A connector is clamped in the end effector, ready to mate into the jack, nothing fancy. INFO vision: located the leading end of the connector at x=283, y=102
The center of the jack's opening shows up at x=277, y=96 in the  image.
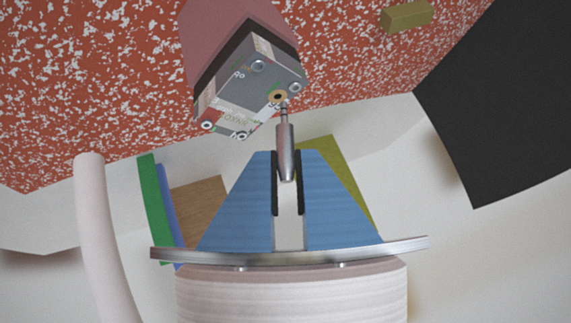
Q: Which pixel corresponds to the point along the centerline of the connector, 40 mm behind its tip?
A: x=286, y=180

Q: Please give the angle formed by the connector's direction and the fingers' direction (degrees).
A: 0°

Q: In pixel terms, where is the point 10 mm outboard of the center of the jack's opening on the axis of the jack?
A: x=281, y=110

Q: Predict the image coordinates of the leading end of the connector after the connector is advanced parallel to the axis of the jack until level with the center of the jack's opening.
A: x=281, y=94

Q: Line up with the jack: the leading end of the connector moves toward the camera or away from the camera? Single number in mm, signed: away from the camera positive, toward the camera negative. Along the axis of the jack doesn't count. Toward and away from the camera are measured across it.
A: 0.4

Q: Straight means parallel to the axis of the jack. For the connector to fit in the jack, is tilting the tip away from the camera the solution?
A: Yes

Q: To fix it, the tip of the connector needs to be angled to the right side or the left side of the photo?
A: It needs to be angled to the left side.

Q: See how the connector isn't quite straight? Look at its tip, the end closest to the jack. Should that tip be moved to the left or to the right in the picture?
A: Left
